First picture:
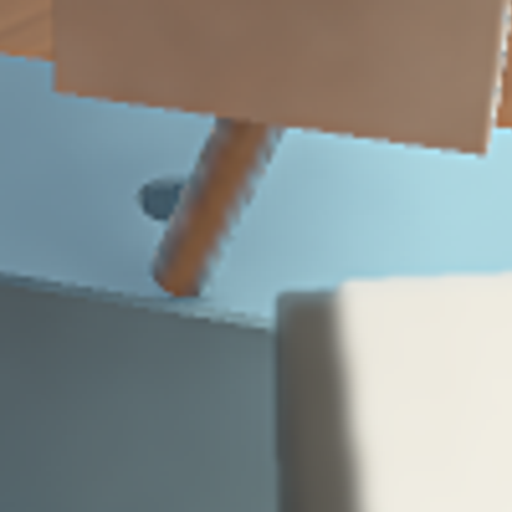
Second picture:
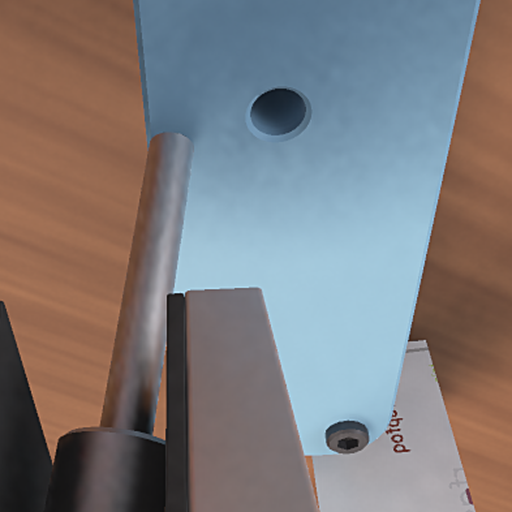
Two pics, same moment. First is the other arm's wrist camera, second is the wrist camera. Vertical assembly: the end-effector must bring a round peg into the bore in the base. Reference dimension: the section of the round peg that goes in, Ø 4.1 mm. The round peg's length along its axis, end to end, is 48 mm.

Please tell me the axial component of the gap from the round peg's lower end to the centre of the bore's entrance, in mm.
1
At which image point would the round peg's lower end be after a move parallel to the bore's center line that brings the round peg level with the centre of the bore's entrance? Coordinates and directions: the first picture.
(178, 284)
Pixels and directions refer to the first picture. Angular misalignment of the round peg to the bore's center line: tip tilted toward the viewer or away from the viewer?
away
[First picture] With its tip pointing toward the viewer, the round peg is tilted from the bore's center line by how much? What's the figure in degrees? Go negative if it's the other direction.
-11.5
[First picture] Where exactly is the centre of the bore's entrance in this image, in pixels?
(179, 200)
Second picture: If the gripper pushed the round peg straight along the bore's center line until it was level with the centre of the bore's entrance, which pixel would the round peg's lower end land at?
(172, 139)
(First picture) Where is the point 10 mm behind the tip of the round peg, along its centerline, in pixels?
(228, 171)
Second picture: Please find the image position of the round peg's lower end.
(172, 144)
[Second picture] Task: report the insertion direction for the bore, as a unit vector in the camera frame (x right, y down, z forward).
[0.04, -0.70, 0.71]
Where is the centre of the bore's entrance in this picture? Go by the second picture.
(278, 115)
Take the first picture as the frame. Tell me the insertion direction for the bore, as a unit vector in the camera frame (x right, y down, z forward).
[0.01, 0.82, 0.58]
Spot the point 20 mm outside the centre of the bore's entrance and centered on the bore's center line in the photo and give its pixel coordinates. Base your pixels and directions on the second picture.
(304, 272)
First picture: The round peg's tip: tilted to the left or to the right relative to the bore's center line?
left
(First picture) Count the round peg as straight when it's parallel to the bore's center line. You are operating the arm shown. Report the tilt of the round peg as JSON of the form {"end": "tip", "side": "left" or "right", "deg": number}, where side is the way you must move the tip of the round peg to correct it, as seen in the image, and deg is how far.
{"end": "tip", "side": "right", "deg": 15.0}
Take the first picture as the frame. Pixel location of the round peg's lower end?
(179, 275)
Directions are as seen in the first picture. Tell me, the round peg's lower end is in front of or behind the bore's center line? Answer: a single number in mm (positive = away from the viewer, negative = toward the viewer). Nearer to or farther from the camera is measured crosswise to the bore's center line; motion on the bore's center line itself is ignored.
-10
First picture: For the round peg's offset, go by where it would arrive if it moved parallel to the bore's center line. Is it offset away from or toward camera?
Toward
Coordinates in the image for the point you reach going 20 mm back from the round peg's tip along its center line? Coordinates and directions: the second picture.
(139, 345)
